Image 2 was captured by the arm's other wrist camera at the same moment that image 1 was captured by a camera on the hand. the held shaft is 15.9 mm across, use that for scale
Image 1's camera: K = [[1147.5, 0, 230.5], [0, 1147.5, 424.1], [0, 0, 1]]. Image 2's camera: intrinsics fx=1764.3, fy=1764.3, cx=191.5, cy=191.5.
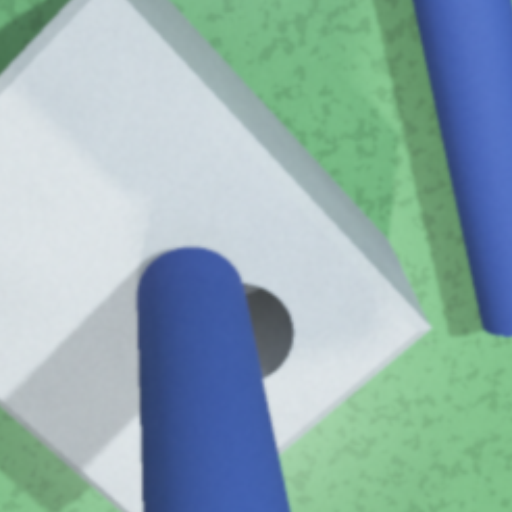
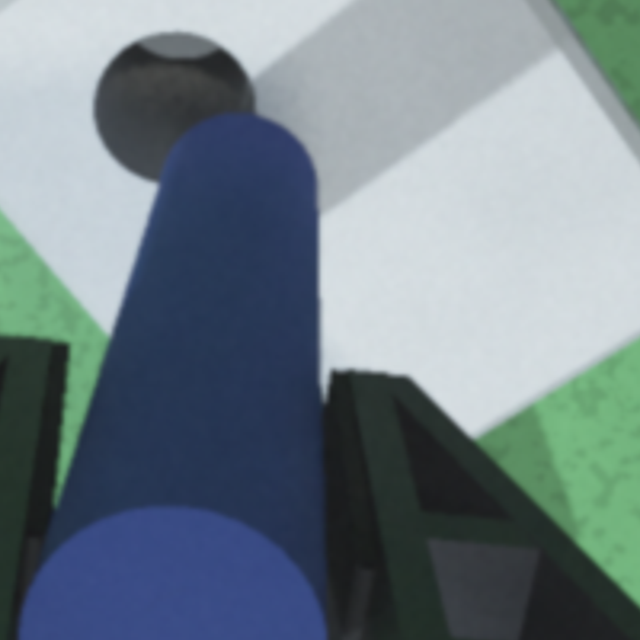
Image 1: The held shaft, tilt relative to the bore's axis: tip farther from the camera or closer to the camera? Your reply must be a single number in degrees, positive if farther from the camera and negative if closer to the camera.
-7

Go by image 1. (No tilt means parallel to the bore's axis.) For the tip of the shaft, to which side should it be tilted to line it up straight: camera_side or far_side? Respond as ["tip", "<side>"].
["tip", "far_side"]

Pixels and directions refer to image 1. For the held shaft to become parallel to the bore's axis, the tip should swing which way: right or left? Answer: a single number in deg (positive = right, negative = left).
4

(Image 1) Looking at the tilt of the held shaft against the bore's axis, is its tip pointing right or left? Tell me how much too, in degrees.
4° left

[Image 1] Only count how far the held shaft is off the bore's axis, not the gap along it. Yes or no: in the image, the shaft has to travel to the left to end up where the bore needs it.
No

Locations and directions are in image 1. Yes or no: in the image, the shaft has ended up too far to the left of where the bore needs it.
Yes

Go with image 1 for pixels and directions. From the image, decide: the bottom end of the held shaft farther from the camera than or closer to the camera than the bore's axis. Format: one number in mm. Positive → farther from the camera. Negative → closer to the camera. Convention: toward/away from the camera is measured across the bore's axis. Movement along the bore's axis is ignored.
-6.9
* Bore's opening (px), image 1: [240, 334]
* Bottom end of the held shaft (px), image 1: [190, 296]
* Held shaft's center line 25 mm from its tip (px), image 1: [200, 382]
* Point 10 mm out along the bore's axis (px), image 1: [241, 360]
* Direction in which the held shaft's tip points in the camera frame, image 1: [-0.08, -0.53, 0.84]
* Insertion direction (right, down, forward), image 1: [-0.02, -0.43, 0.90]
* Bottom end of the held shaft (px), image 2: [239, 190]
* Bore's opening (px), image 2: [174, 109]
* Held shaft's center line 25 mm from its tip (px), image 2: [228, 266]
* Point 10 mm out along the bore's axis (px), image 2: [172, 145]
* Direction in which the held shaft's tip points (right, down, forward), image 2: [0.06, -0.26, 0.96]
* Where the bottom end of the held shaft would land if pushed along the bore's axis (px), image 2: [239, 181]
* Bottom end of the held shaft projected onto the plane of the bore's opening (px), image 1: [190, 291]

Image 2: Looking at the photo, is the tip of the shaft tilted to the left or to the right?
To the right.

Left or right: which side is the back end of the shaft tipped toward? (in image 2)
Left
